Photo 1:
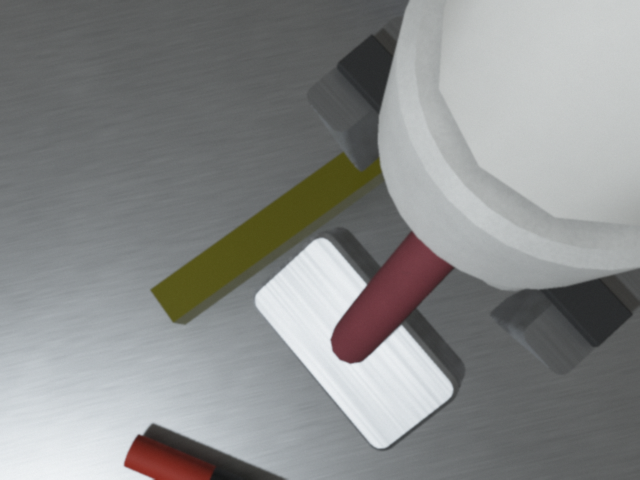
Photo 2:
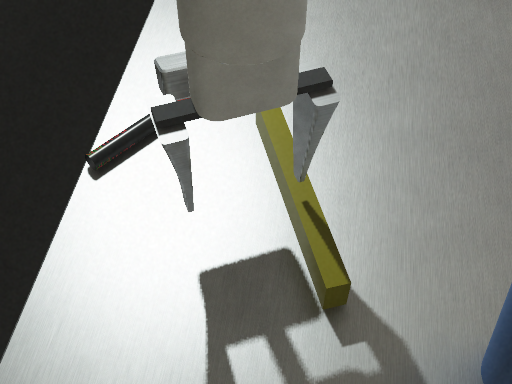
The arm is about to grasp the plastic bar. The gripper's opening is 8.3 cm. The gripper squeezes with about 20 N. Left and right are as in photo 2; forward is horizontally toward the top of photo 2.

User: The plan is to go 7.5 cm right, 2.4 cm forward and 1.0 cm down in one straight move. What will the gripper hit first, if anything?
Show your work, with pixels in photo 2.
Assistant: Path of the gripper's tip: [245, 191] to [340, 176]
Height above the table: 4.8 cm to 3.8 cm
Nothing is in the way.
Answer: Nothing
